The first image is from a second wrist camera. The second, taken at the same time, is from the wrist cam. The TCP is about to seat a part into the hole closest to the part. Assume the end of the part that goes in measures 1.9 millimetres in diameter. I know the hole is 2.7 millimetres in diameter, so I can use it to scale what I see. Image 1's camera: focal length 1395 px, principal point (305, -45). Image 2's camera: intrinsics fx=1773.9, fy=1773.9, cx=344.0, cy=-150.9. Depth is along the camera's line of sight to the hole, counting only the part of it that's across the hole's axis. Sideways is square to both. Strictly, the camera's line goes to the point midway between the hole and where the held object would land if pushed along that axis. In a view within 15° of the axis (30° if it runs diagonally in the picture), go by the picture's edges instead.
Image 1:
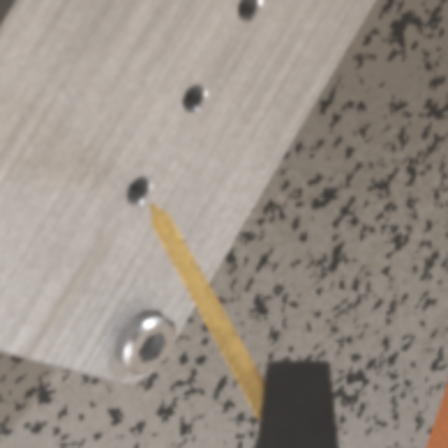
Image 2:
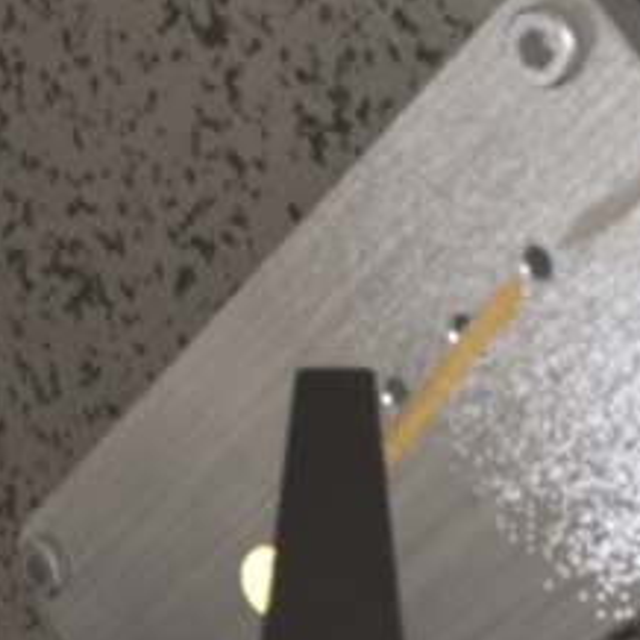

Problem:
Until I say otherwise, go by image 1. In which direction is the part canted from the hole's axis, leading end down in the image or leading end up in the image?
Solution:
up
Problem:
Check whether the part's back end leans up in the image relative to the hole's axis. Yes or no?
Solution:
no
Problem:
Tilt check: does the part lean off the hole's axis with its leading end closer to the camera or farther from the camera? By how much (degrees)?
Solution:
12° farther
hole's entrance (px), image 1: (139, 190)
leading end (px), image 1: (151, 204)
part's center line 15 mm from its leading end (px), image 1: (202, 294)
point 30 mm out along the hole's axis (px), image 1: (346, 345)
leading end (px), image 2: (521, 279)
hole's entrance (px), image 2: (536, 263)
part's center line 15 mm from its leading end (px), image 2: (458, 358)
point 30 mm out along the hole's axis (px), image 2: (276, 391)
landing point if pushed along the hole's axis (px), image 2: (542, 268)
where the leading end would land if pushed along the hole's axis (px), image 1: (134, 191)
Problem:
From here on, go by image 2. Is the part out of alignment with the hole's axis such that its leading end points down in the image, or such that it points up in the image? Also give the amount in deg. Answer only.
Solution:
11° up
